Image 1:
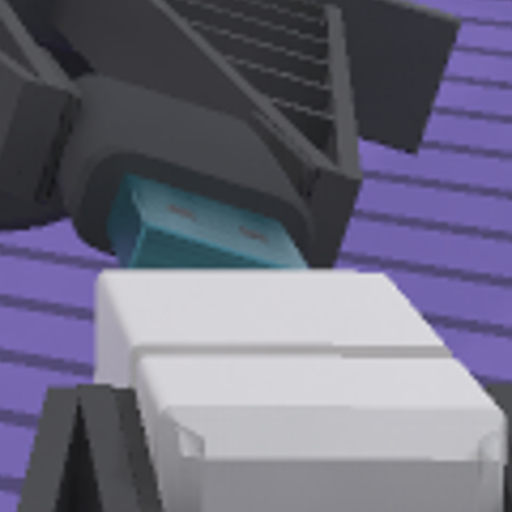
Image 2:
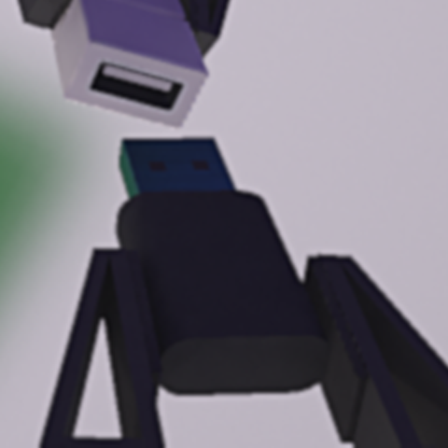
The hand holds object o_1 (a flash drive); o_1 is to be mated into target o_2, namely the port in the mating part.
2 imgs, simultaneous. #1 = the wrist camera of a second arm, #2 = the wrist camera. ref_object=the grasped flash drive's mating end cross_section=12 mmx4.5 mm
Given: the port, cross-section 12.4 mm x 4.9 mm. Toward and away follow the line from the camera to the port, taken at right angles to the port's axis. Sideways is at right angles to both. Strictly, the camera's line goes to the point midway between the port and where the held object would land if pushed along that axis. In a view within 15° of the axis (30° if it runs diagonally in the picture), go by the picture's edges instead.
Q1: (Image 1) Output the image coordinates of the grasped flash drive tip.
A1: [219, 280]
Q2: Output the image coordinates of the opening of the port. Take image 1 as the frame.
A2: [240, 351]
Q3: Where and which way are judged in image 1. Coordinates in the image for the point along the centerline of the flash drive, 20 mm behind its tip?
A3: [177, 192]
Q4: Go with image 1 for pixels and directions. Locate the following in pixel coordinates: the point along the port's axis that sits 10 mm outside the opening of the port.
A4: [208, 296]
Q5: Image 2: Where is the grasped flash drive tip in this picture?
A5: [165, 150]
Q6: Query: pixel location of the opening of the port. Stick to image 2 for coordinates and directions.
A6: [136, 86]
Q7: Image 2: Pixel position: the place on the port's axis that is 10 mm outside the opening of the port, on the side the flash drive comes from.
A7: [150, 131]
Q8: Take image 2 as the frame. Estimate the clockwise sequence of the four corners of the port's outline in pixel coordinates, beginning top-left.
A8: [100, 60], [185, 83], [171, 111], [87, 89]
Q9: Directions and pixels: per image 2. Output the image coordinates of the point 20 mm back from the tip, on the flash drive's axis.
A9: [208, 266]
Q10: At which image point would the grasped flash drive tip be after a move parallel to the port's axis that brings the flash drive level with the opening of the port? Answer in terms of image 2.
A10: [146, 89]
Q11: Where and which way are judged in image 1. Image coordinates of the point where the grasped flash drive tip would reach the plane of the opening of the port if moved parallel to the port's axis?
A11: [263, 351]
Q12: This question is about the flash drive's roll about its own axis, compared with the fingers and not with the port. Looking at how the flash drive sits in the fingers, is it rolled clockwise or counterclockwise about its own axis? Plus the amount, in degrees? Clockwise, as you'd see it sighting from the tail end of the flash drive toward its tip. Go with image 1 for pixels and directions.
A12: 0 degrees
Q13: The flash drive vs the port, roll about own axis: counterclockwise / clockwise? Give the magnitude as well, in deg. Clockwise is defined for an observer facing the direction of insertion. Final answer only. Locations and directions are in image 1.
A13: 17 degrees counterclockwise
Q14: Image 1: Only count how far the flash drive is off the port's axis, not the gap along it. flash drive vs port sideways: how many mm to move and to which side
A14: 1.2 mm, left
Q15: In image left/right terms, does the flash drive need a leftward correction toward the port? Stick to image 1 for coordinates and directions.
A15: Yes
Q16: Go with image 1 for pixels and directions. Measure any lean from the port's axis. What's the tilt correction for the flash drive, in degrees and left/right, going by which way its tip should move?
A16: 2° right
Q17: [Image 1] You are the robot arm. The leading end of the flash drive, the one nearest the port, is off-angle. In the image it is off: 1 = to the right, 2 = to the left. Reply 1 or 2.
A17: 2
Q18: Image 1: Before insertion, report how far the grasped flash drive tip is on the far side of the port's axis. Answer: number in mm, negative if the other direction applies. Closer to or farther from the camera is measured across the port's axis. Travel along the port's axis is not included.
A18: 0.8
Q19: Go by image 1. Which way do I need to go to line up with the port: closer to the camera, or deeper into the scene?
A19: Closer to the camera.
